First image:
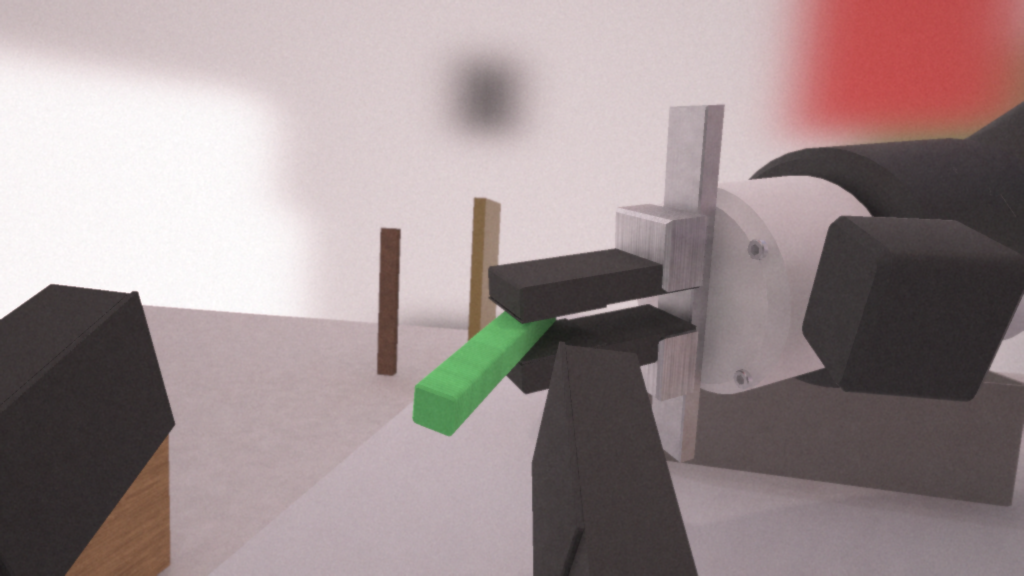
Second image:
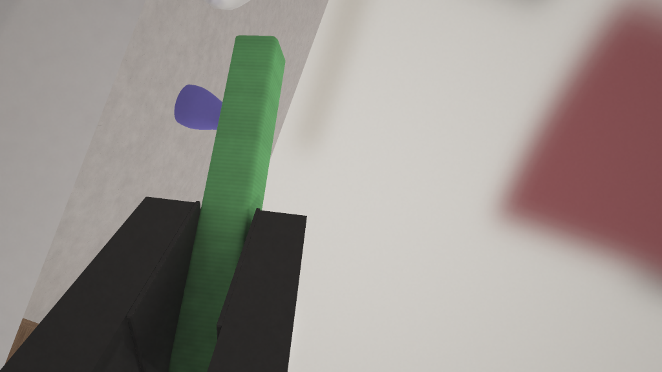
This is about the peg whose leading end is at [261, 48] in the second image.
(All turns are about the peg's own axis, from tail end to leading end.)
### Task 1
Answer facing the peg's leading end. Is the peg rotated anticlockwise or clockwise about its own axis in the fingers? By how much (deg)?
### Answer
clockwise, 10 deg
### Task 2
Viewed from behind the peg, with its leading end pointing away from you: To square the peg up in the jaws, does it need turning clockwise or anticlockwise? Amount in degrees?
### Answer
clockwise, 10 deg
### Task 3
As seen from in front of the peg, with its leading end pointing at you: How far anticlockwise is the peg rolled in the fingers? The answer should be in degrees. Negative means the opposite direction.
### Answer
-10
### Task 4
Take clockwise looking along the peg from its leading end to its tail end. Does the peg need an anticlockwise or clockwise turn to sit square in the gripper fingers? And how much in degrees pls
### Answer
anticlockwise, 10 deg
